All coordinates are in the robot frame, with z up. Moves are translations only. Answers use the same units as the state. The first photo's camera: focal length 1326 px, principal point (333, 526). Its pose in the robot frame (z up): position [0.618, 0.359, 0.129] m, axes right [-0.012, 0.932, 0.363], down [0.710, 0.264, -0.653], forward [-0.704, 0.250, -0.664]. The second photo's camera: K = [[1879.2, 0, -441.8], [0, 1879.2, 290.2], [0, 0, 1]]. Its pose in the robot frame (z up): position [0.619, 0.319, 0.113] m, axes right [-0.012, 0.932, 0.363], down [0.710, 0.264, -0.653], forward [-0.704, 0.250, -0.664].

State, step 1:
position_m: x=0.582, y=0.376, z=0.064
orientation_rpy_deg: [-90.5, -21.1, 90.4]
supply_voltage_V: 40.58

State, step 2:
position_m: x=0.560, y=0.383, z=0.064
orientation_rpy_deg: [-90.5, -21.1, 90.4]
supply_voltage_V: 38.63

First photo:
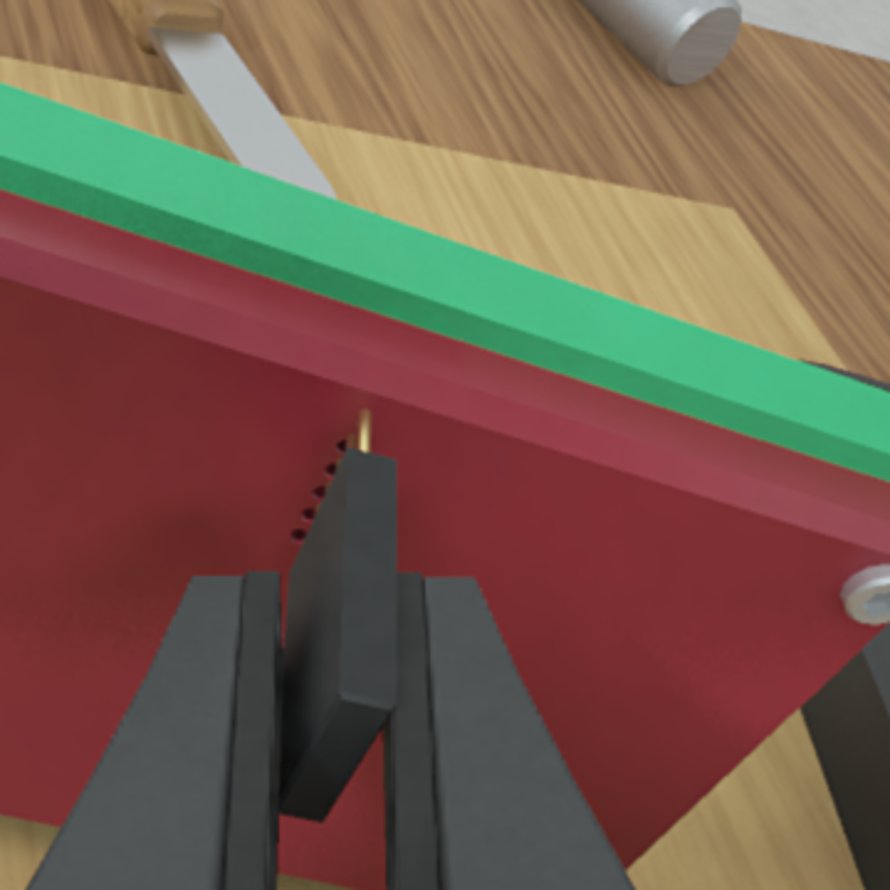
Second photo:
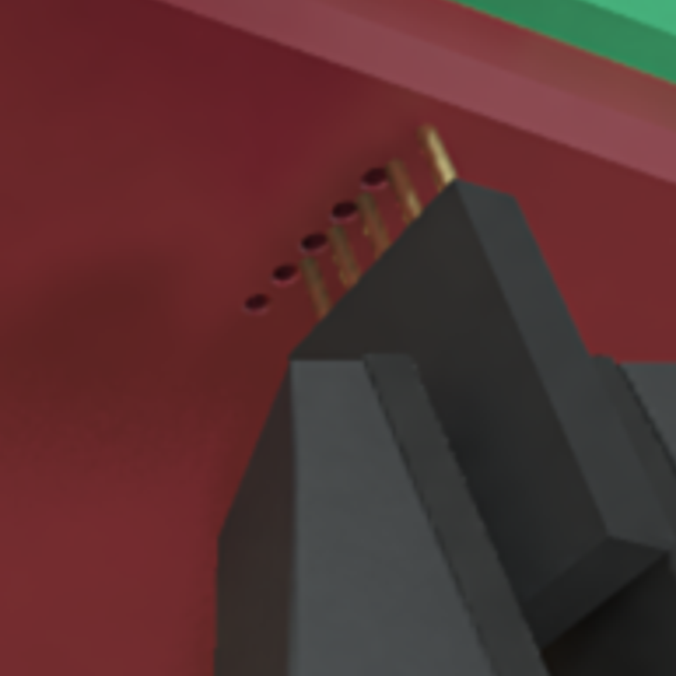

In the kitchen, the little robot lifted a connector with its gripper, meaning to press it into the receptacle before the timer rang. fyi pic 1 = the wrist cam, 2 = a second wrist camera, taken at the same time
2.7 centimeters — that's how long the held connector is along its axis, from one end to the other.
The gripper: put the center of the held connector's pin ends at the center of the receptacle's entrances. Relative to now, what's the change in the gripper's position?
x=0.000, y=0.000, z=-0.004
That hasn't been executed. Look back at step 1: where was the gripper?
x=0.582, y=0.376, z=0.064
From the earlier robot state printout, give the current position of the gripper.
x=0.560, y=0.383, z=0.064
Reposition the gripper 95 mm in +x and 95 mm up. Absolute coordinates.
x=0.655, y=0.383, z=0.159
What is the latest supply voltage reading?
38.63 V
